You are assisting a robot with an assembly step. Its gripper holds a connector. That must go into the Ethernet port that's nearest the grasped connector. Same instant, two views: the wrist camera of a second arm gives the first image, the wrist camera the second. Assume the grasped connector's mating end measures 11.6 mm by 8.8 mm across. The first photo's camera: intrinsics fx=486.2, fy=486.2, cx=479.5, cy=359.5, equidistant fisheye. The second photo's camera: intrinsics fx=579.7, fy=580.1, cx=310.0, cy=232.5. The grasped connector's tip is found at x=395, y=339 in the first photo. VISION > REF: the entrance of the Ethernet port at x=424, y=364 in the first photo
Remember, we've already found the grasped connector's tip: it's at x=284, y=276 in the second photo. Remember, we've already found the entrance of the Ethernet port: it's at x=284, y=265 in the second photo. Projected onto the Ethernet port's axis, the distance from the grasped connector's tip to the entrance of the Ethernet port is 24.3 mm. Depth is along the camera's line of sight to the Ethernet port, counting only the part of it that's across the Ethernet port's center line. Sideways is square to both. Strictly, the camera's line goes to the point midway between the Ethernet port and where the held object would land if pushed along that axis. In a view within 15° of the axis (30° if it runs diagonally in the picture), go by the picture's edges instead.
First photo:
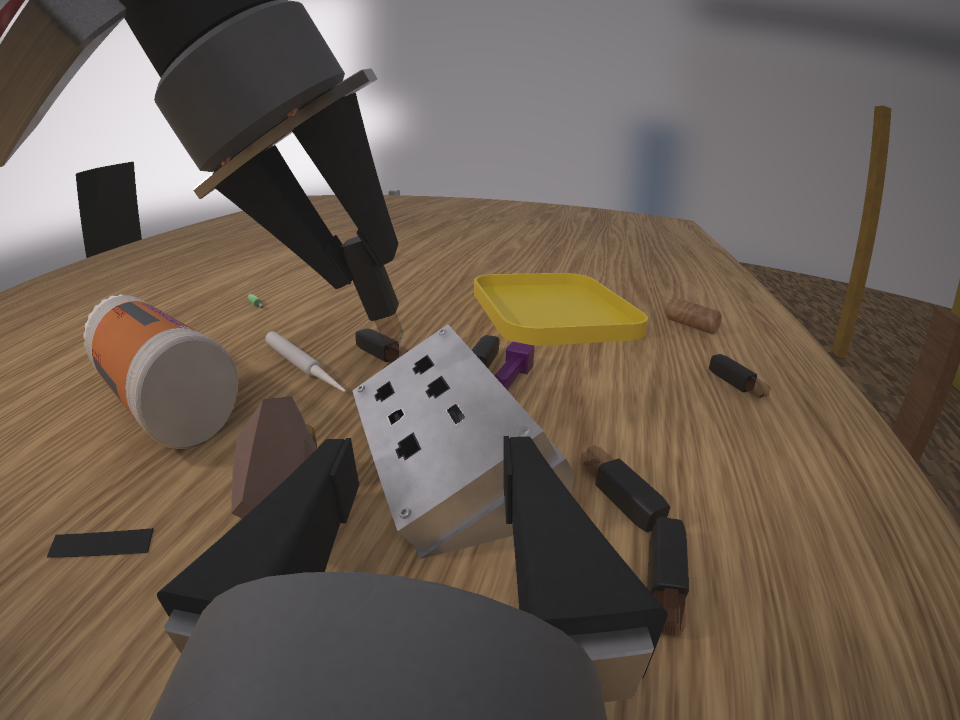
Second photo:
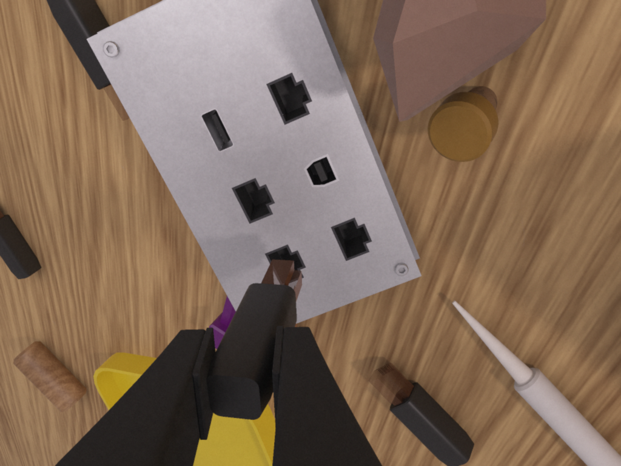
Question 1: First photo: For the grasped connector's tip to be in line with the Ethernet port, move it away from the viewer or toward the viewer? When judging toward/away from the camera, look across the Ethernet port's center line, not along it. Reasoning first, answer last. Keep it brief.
The first photo: tip at x=395, y=339, Ethernet port at x=424, y=364
The second photo: tip at x=284, y=276, Ethernet port at x=284, y=265
Let g be the gap along the axis, d the offset away from the first photo's camera, and s the offset to the right in the first photo
s ≈ -4.2 mm
In the first photo it looks 17.9 mm out along the axis: 0.87 g + 0.49 d = 17.9
In the second photo it looks 3.2 mm out along the axis: 0.42 g + 0.77 d + 0.47 s = 3.2
Solving: g = 24.2 mm, d = -6.5 mm
Answer: Away
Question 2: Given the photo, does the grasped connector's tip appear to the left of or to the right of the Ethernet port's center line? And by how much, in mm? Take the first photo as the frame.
Left, 4.2 mm
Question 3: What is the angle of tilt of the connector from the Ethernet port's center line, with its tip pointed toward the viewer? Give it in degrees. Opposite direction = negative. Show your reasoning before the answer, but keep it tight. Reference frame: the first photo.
If it were straight, the connector would be seen about 65° from end-on
It's seen about 66° from end-on
Its tail end leans 66 - 65 = 1° away from the viewer, so its tip points toward the viewer
Answer: 1
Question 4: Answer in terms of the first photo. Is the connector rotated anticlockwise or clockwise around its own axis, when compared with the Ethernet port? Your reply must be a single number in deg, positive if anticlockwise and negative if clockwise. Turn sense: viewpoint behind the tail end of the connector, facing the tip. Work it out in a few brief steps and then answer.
Across its tip, its midline runs from x=387, y=341 to x=404, y=337
Matched to the Ethernet port, that would run from x=387, y=342 to x=404, y=335
So it's rolled about 22° clockwise
Answer: -22
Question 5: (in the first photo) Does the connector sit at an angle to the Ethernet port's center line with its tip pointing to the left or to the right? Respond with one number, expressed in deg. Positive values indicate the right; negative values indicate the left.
-12
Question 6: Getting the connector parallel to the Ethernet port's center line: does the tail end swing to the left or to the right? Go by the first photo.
Left
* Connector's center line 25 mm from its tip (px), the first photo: x=377, y=293
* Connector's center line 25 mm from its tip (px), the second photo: x=263, y=325
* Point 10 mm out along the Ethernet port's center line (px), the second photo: x=283, y=278
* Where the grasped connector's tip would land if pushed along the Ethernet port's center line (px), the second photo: x=287, y=244
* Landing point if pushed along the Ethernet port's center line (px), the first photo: x=421, y=374
